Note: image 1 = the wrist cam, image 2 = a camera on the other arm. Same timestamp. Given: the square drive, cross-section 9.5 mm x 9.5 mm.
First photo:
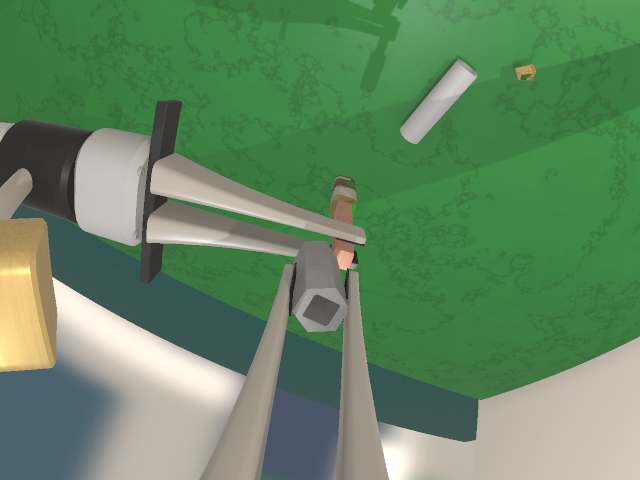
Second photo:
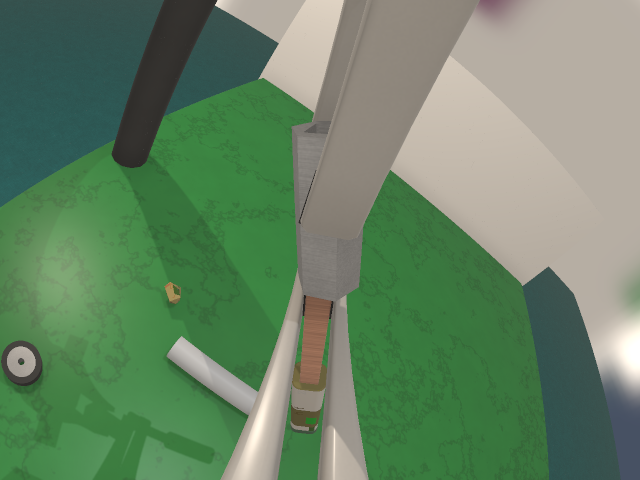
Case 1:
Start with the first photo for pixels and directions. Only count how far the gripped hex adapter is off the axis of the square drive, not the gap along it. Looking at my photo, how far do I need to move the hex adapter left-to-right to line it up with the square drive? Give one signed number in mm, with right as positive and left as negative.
+12.2 mm
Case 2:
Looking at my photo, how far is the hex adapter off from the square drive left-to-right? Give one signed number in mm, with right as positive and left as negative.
-12.2 mm
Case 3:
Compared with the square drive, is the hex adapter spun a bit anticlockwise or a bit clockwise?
clockwise
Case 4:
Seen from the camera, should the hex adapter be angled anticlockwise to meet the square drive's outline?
Yes
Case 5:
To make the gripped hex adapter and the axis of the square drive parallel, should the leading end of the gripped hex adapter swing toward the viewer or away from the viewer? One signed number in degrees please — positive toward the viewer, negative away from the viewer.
4
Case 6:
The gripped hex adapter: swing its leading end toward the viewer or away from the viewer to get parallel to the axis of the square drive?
toward
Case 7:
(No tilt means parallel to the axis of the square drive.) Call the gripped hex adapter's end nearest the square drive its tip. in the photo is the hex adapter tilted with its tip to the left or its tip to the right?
left
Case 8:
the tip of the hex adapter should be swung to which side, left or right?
right
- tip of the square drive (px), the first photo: [341, 259]
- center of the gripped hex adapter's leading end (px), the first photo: [315, 258]
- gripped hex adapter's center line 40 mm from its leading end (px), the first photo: [320, 299]
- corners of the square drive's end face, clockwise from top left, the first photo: [334, 248], [354, 253], [348, 271], [329, 265]
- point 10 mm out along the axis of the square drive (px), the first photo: [341, 269]
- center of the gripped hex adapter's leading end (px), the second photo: [327, 281]
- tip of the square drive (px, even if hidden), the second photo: [323, 258]
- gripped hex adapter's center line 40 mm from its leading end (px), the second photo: [328, 158]
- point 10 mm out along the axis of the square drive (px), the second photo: [326, 235]
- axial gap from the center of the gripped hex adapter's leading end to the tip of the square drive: 1.3 mm
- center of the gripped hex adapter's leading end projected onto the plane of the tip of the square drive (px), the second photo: [327, 284]
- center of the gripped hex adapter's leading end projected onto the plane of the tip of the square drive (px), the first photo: [315, 257]
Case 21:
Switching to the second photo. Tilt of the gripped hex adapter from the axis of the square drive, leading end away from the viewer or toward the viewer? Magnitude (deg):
toward, 6°
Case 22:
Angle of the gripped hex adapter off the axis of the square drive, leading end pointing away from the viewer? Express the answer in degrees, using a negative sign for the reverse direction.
-6
